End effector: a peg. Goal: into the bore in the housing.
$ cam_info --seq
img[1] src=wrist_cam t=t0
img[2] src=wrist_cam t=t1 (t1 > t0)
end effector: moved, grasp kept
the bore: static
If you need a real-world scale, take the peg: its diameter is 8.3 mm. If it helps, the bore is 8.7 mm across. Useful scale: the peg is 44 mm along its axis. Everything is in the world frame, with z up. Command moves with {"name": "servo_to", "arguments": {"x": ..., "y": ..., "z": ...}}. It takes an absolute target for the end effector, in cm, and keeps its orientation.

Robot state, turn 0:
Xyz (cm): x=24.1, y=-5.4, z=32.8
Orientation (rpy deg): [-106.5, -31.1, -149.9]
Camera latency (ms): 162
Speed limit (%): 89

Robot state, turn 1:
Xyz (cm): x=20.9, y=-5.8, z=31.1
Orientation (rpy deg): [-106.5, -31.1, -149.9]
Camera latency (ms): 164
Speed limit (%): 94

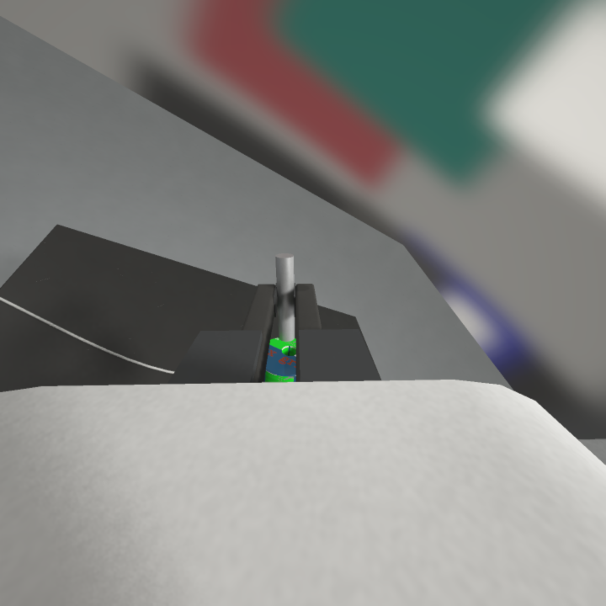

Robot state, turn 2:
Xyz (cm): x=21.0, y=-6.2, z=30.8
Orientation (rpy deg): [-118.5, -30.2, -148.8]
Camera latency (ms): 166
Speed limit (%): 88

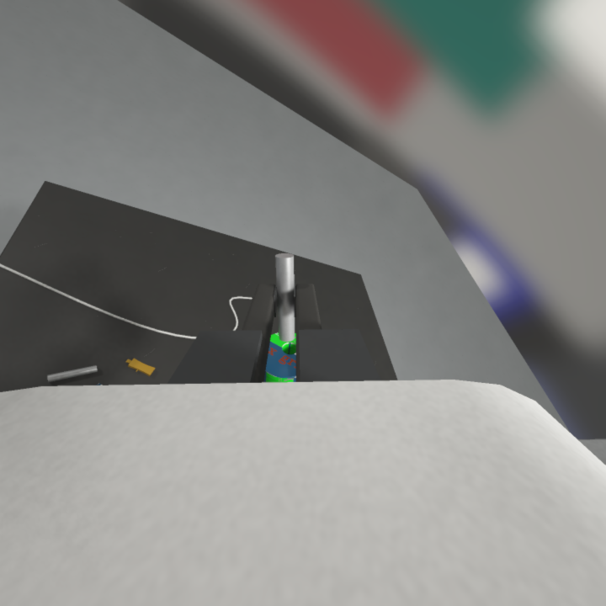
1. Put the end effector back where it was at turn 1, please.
{"name": "servo_to", "arguments": {"x": 20.9, "y": -5.8, "z": 31.1}}
